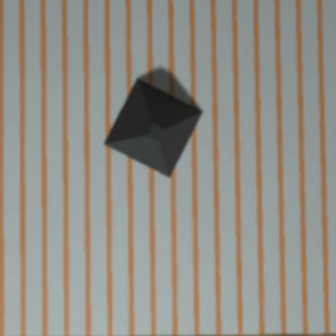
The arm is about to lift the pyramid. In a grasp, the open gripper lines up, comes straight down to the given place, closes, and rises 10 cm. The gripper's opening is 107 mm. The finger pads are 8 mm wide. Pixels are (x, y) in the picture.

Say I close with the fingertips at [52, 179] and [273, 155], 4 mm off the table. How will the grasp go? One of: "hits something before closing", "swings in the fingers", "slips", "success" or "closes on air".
slips
